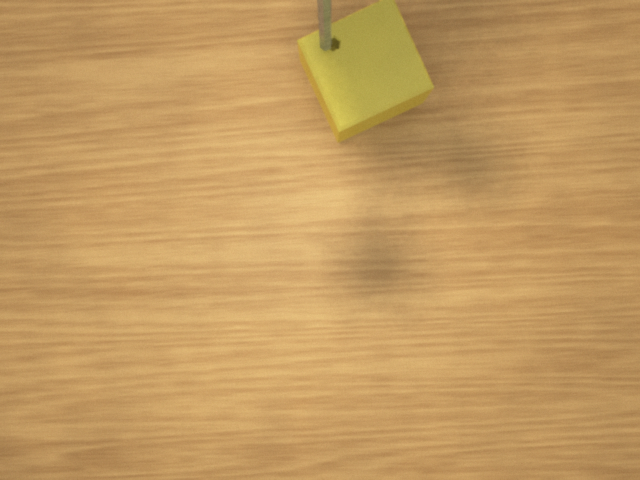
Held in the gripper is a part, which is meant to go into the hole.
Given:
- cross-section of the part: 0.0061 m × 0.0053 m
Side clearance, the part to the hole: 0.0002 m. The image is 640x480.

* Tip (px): [325, 45]
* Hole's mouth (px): [333, 43]
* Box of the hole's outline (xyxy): [327, 37, 339, 49]
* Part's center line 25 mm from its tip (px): [324, 4]
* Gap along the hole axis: 1.8 mm
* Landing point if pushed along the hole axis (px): [325, 47]
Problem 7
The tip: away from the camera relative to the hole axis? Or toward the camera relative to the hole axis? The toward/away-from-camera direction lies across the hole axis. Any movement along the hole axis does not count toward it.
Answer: Toward
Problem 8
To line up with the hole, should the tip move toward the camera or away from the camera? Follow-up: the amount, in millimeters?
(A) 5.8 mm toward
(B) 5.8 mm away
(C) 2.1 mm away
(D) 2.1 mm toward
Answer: C
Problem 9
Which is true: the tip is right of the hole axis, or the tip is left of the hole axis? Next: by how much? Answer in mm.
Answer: Left, 3.7 mm
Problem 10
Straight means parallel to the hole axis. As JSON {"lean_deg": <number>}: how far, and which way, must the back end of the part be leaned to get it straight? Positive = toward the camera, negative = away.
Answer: {"lean_deg": 2}
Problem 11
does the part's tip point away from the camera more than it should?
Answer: no
